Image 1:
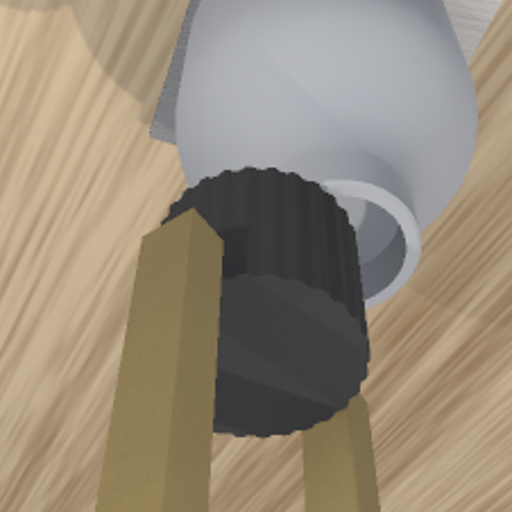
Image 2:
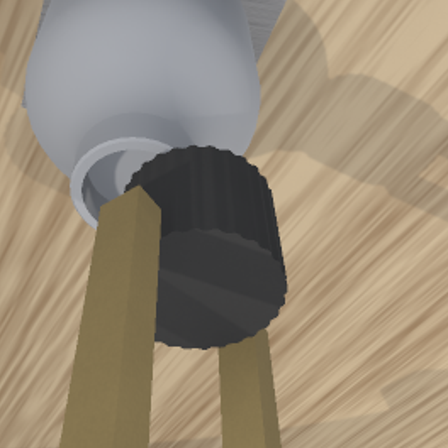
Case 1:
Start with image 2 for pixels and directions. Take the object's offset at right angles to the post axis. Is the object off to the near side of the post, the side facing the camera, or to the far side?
far
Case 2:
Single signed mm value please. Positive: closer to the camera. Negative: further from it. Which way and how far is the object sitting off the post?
-2
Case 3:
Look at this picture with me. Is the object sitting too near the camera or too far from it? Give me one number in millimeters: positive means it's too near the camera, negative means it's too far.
-2 mm
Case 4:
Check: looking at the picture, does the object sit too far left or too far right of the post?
Too far right
